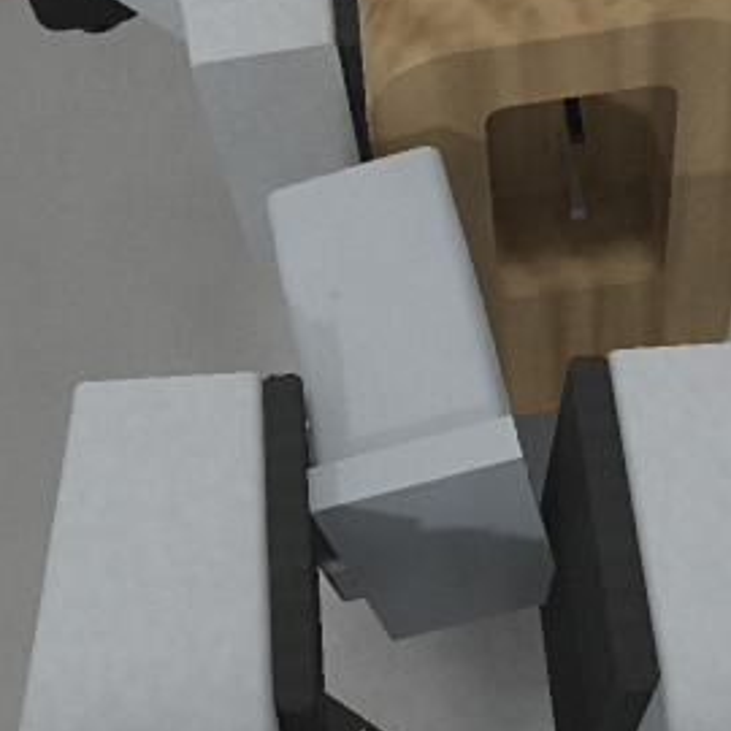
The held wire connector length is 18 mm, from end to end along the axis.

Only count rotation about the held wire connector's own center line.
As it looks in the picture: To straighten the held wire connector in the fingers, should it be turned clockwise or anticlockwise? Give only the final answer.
Clockwise
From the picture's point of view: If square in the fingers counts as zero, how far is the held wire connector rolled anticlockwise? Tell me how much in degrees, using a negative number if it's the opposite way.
12
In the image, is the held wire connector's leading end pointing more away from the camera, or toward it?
Away
